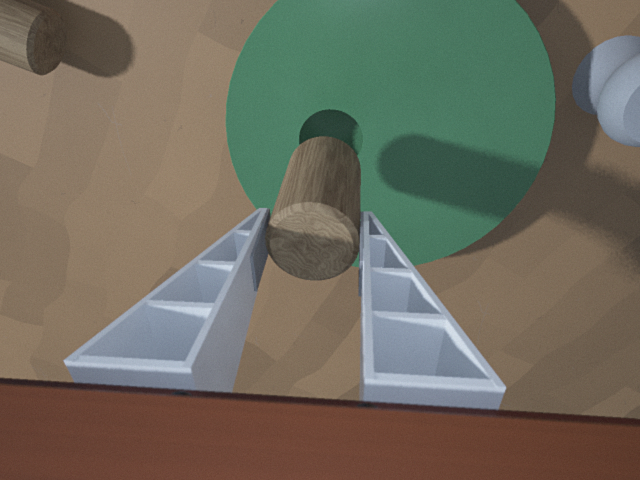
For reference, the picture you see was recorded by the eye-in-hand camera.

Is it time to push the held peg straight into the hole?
Not yet. Shift the held peg 0.5 mm right and 0.9 mm to the near side. Then push it straight in.
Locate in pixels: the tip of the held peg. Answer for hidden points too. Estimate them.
[324, 169]
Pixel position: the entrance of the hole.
[330, 141]
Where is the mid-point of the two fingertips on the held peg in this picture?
[315, 226]
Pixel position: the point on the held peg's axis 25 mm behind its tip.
[320, 196]
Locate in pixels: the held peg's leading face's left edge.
[294, 163]
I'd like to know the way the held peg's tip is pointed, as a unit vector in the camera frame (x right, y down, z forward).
[0.08, -0.56, 0.82]
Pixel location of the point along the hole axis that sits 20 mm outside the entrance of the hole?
[328, 157]
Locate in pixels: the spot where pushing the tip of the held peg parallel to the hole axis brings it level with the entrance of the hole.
[329, 142]
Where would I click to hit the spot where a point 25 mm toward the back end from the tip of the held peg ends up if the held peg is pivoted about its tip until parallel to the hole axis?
[320, 196]
